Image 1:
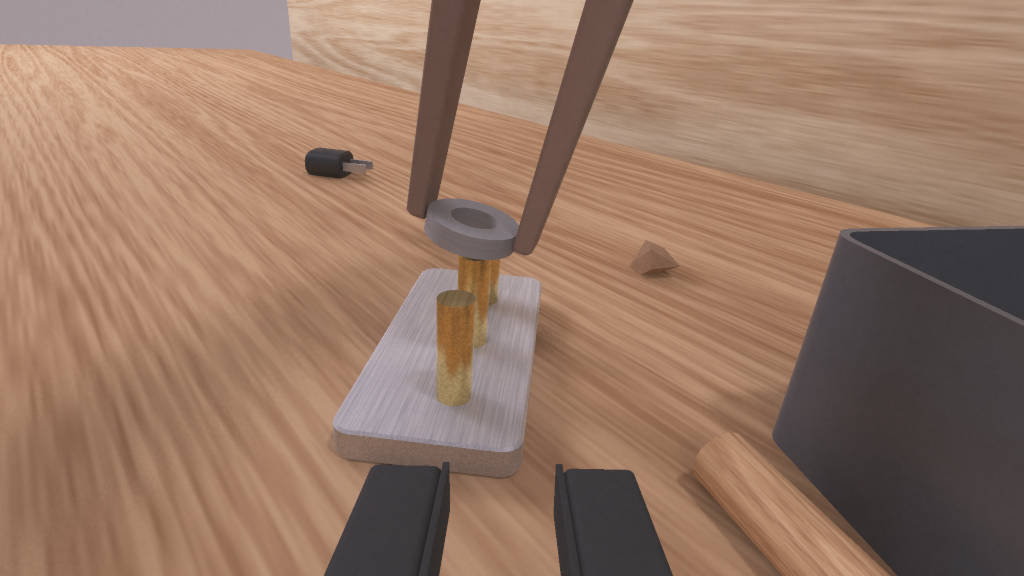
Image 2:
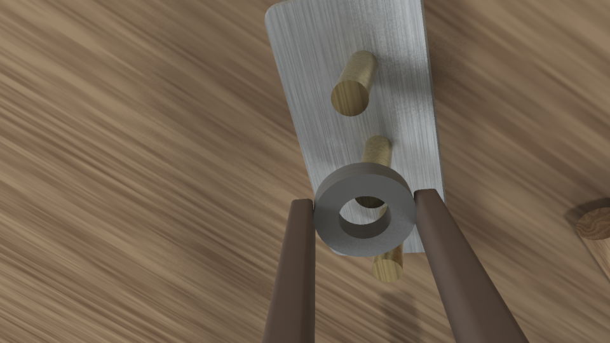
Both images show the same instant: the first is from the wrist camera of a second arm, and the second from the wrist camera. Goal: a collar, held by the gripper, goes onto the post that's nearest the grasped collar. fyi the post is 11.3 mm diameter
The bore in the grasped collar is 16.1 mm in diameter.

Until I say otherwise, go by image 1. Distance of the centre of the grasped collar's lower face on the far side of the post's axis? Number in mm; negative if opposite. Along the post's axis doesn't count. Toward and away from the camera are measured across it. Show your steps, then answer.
Image 1: leading end at (469, 237), post at (474, 254)
Image 2: leading end at (362, 204), post at (370, 194)
Let g be the gap along the axis, d the offset away from image 1's camera, and s the offset to the right in image 1
s ≈ -1.9 mm
In image 1 it looks 5.6 mm out along the axis: 0.92 g + 0.38 d = 5.6
In image 2 it looks 3.6 mm out along the axis: 0.56 g - 0.74 d - 0.38 s = 3.6
Solving: g = 5.9 mm, d = 0.5 mm
Answer: 0.5
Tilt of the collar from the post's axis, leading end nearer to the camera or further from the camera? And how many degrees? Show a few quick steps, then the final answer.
Leading end at (469, 237)
10 mm back along its center line: (476, 210)
If it were straight, that would be at (470, 209)
The difference has a component of 0.6 px nearer to the camera
At about 0.94 px/mm, that's 0.6 / 0.94 = 0.6 mm
Its tail end leans asin(0.6 / 10) = 3° that way, so its leading end points further from the camera
Answer: 3 degrees further
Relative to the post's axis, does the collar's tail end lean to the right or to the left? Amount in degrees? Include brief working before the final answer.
Leading end at (469, 237)
10 mm back along its center line: (476, 210)
If it were straight, that would be at (470, 209)
The difference has a component of 5.9 px to the right
At about 3.02 px/mm, that's 5.9 / 3.02 = 2.0 mm
Its tail end leans asin(2.0 / 10) = 12° that way, so its leading end points to the left
Answer: 12 degrees right
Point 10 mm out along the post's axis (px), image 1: (475, 227)
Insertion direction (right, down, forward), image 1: [-0.06, 0.90, 0.43]
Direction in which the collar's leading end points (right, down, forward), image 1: [-0.26, 0.85, 0.47]
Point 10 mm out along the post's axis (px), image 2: (367, 212)
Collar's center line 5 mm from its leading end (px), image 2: (364, 213)
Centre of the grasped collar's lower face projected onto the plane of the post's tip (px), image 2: (364, 194)
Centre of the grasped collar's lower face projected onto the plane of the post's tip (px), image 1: (469, 253)
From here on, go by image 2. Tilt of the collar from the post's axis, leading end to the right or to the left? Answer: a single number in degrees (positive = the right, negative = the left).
-12
